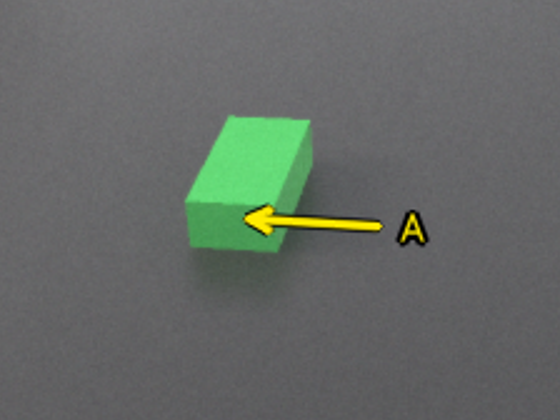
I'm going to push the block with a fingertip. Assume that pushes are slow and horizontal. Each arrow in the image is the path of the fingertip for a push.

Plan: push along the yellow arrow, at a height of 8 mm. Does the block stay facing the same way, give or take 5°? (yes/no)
no
